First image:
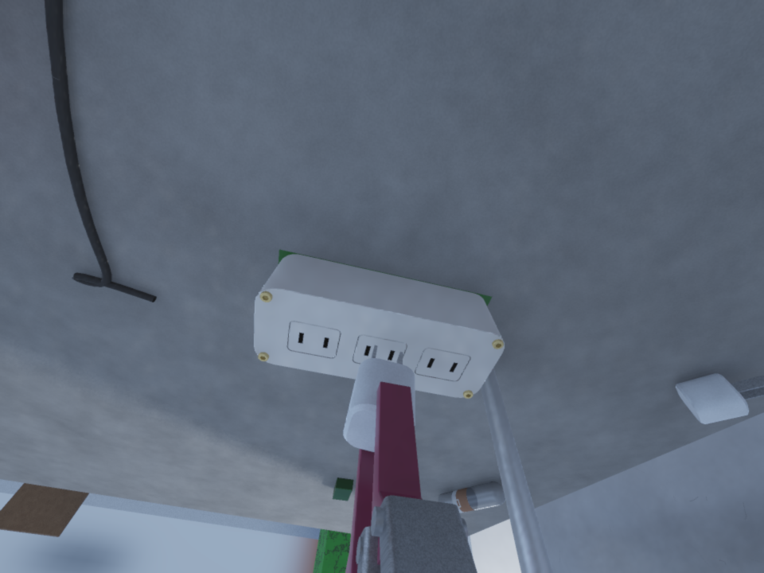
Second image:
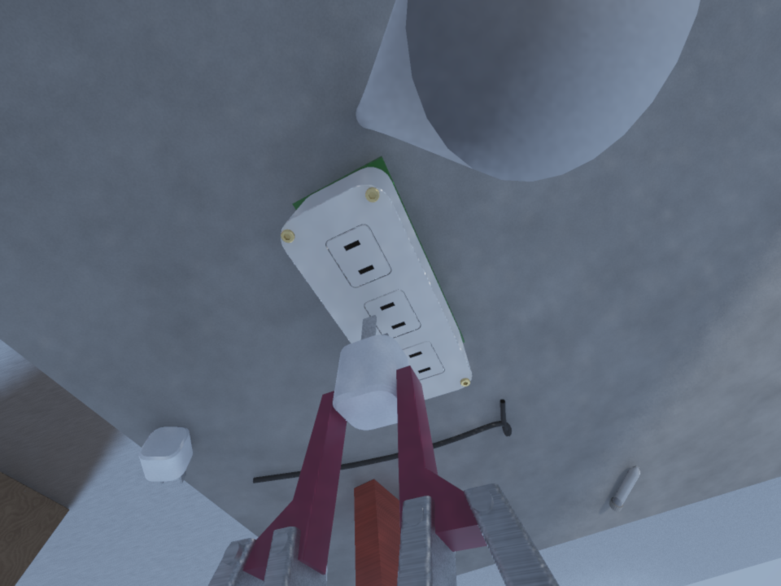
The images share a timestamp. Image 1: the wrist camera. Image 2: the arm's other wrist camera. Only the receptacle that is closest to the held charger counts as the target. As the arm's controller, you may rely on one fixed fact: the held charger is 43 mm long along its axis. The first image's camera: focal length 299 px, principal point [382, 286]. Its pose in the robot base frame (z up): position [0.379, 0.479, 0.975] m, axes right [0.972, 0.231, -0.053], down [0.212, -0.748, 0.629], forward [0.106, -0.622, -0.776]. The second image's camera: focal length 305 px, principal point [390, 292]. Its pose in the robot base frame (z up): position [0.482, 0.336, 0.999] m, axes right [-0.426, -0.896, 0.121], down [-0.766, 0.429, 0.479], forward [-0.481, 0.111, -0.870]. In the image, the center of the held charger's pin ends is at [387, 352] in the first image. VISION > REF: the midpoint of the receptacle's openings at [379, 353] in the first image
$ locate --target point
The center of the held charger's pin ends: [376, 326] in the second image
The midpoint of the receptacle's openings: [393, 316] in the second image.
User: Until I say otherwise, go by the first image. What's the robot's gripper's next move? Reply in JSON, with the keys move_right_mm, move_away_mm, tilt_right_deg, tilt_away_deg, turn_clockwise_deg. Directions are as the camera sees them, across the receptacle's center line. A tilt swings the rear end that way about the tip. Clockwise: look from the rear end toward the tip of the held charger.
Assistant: {"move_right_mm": -4.1, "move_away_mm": 7.0, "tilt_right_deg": 4, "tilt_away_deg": 3, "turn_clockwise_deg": 0}
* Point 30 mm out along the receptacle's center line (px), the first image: [377, 402]
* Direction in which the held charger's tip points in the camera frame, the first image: [0.10, -0.48, 0.87]
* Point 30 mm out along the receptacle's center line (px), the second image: [393, 360]
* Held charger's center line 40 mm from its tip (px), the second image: [372, 403]
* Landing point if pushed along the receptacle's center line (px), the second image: [376, 317]
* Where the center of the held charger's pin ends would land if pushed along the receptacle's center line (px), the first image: [387, 343]

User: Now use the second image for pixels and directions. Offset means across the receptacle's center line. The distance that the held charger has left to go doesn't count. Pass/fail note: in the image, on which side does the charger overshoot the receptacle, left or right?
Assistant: Left

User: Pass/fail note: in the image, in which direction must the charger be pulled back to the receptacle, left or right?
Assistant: Right

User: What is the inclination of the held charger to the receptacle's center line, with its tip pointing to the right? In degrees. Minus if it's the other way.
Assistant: -1

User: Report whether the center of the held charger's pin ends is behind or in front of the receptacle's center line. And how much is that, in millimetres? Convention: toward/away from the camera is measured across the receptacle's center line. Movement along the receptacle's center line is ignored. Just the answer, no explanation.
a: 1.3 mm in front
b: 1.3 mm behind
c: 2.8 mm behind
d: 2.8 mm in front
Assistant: b
